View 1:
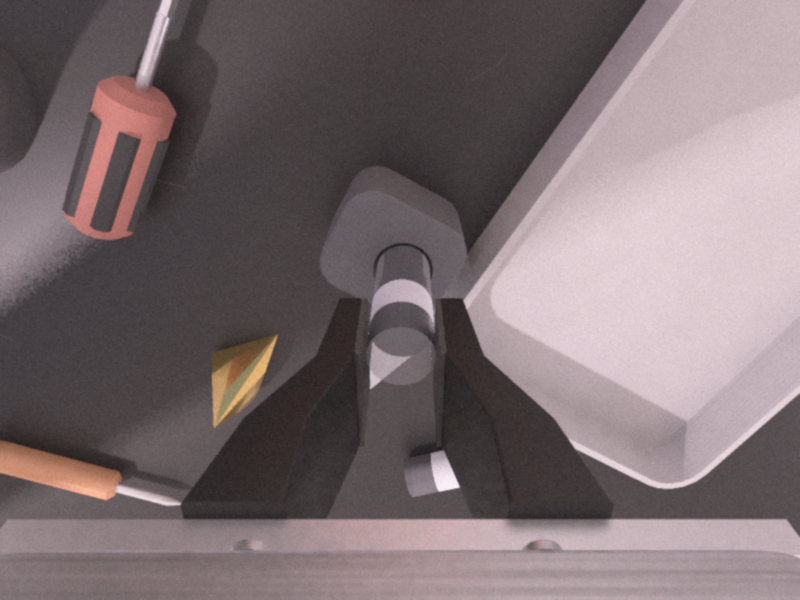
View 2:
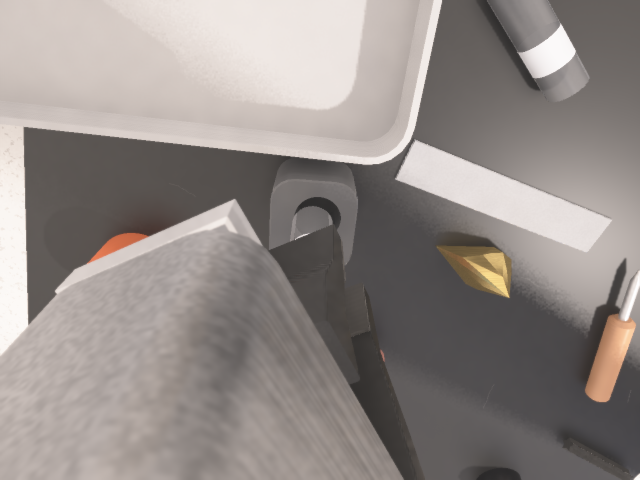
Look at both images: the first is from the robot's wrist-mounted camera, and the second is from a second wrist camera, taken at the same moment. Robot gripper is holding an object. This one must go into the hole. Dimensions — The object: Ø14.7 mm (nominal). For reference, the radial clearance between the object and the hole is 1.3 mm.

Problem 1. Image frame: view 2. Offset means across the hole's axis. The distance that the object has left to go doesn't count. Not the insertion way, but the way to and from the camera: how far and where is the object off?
1 mm too far from the camera
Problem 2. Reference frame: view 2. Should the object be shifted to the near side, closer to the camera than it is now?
Yes
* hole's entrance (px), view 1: (402, 270)
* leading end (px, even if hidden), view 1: (403, 268)
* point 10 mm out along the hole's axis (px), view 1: (402, 286)
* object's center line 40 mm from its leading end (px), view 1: (401, 345)
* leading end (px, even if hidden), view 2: (312, 223)
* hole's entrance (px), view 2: (317, 218)
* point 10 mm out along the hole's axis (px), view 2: (317, 230)
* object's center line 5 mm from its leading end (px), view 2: (312, 229)
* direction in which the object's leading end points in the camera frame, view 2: [0.00, -0.47, 0.88]
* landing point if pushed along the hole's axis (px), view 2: (312, 220)
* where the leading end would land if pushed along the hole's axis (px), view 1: (403, 264)
